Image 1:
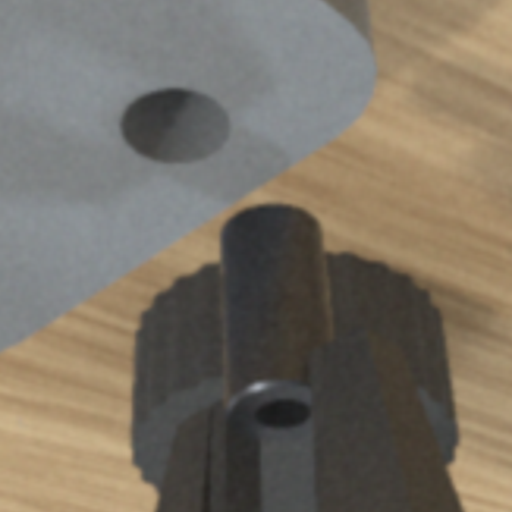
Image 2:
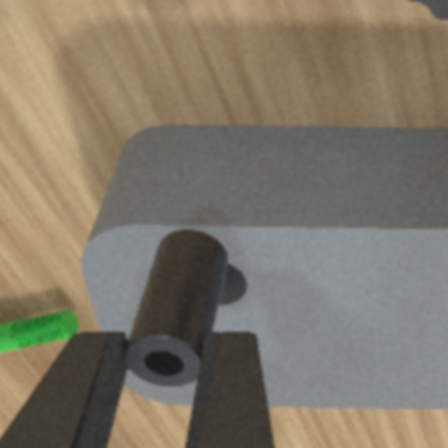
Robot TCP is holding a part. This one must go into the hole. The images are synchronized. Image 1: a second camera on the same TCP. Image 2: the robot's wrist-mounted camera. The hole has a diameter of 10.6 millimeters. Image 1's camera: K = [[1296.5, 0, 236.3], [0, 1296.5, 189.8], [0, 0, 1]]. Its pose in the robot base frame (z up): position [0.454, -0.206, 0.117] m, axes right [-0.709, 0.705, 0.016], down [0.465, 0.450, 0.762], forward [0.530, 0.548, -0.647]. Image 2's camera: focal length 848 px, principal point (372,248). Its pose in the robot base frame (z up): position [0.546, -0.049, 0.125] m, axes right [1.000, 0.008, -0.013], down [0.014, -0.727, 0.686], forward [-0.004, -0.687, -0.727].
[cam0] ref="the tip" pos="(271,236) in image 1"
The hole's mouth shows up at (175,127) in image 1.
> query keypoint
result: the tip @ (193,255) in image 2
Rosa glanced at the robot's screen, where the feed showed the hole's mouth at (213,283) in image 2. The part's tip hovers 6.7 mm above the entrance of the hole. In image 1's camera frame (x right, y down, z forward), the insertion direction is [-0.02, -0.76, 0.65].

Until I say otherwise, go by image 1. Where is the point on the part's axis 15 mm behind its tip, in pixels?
(280,367)
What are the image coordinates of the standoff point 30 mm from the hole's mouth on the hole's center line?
(170,399)
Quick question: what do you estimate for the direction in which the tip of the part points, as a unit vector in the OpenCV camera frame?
[-0.04, -0.76, 0.65]
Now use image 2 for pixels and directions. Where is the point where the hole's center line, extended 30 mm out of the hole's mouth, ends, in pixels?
(180,444)
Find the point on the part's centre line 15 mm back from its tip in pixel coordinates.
(171,334)
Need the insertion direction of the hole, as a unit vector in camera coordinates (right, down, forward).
[0.01, -0.69, 0.73]
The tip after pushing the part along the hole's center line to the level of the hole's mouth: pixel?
(200,224)
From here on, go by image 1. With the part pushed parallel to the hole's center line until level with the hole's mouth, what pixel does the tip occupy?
(269,183)
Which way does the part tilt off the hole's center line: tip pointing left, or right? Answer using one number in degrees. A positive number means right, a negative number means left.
-1
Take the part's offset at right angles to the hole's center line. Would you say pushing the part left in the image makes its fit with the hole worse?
No
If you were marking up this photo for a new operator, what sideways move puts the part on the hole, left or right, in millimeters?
Left, 9.1 mm
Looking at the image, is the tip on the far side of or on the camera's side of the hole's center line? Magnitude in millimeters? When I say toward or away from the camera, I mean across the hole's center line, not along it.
Far side, 8.5 mm
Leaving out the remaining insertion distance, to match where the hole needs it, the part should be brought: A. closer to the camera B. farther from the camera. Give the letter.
A
